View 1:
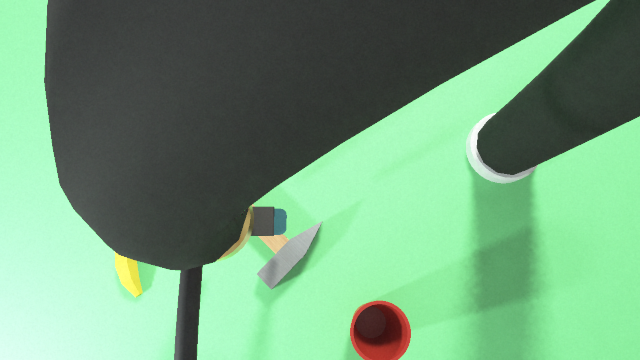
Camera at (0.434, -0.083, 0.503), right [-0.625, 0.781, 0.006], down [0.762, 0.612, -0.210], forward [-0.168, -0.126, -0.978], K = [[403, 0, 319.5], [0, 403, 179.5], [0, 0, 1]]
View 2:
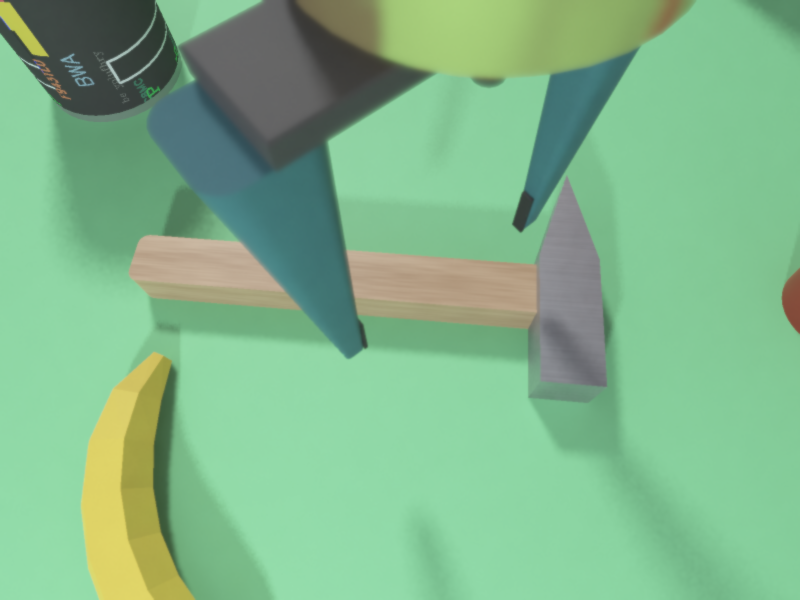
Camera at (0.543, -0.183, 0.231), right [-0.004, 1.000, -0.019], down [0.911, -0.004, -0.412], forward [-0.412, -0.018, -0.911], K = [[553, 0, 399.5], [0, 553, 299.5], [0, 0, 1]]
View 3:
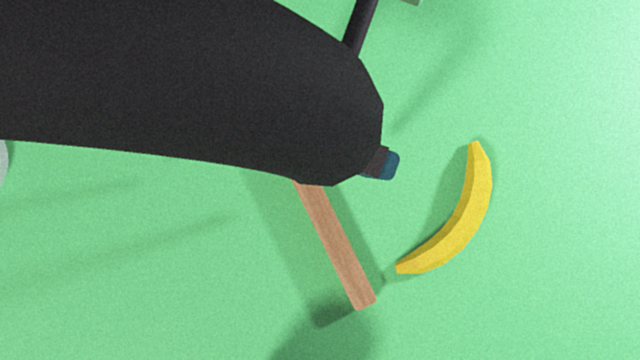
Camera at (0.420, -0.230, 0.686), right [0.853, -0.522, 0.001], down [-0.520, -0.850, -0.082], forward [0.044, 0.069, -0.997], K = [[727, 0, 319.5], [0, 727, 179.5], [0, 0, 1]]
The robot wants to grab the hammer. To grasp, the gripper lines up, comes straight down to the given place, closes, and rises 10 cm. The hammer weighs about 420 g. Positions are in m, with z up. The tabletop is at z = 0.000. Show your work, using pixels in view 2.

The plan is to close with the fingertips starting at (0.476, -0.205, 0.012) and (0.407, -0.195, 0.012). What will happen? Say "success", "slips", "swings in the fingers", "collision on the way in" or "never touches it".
Open fingertips: (356, 370) and (382, 226)
Their height above the table: 0.012 m
Way in: clear.
The fingers overlap it by 0.006 m from their tips.
Width at the pads: 0.022 m
Once gripped, the pads press on it about 5° from head-on.
Weight: about 420 g
Center of mass: (537, 301), 0.073 m horizontally from the middle of where it's gripped
That's more twist than the pads can resist.
Answer: swings in the fingers
